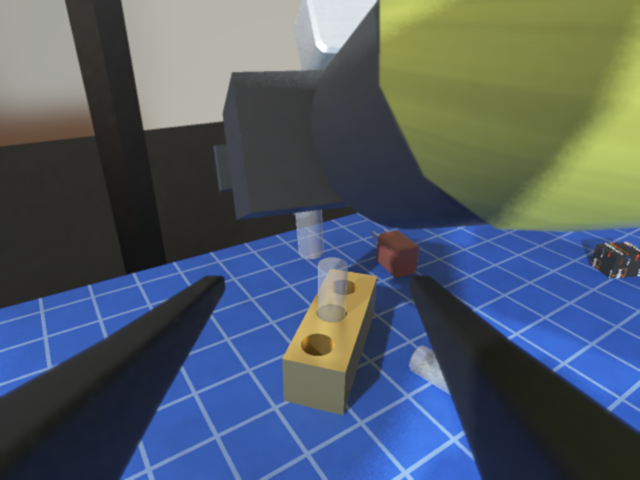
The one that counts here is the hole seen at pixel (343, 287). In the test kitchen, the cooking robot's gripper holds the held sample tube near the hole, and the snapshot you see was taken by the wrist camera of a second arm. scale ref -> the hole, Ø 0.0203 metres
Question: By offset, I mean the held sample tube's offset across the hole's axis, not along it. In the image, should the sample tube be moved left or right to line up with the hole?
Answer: Right

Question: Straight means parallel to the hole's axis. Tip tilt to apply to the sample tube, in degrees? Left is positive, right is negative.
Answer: +2.7°

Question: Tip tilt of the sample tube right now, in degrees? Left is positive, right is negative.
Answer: -2.7°

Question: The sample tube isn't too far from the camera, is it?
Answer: Yes, it is.

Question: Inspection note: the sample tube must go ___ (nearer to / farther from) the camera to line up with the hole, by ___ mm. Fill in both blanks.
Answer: Nearer to, 19 mm

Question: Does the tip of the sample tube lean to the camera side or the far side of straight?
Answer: It leans to the far side, by 5.2°.

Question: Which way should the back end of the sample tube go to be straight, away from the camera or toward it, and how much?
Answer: Away from the camera, 5.2 degrees.

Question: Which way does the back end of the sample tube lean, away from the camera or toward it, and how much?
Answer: Toward the camera, 5.2 degrees.
